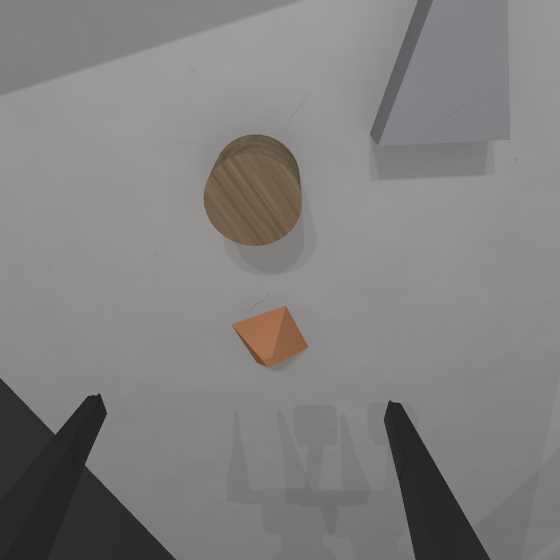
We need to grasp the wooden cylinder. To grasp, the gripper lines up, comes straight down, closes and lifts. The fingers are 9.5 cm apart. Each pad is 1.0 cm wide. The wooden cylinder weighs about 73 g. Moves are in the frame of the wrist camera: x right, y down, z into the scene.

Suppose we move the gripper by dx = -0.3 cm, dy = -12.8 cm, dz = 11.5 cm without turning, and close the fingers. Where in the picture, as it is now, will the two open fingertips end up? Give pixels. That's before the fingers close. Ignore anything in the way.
[180, 142] and [331, 146]

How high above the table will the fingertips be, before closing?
1.6 cm

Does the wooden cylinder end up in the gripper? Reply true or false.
false
